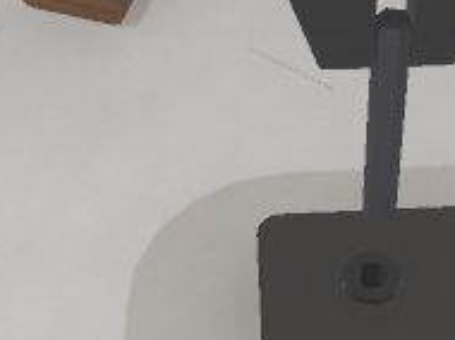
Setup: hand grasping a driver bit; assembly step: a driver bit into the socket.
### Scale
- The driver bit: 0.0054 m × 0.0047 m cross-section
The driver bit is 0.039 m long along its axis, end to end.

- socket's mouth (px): (371, 275)
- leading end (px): (378, 214)
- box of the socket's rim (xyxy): [355, 262, 388, 288]
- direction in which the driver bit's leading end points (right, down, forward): [-0.02, 0.59, 0.81]
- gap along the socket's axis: 19.2 mm
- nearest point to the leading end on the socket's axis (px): (376, 206)
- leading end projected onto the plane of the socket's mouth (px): (373, 283)
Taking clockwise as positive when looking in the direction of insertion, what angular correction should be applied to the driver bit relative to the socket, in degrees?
-15°
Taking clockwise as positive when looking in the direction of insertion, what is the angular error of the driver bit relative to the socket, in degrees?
15°
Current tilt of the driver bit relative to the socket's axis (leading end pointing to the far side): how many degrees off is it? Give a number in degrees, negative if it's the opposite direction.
-3
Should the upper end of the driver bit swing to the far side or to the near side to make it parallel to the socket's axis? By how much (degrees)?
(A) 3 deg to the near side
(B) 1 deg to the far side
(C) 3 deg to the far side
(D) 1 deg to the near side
A
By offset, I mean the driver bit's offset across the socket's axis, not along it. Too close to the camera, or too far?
Too close.
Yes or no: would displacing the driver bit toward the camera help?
No
